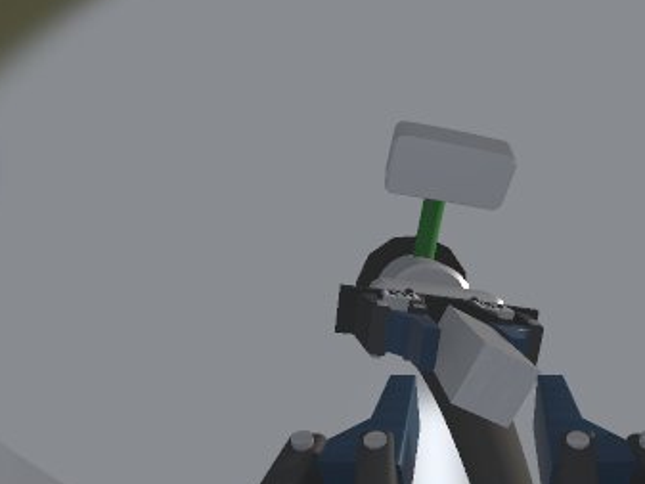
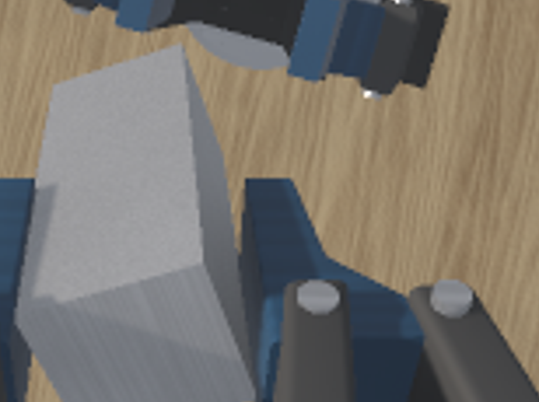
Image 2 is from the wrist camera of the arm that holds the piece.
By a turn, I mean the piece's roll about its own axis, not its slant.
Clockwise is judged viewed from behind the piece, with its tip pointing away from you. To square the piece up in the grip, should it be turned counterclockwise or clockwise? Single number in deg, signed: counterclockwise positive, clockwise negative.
-20
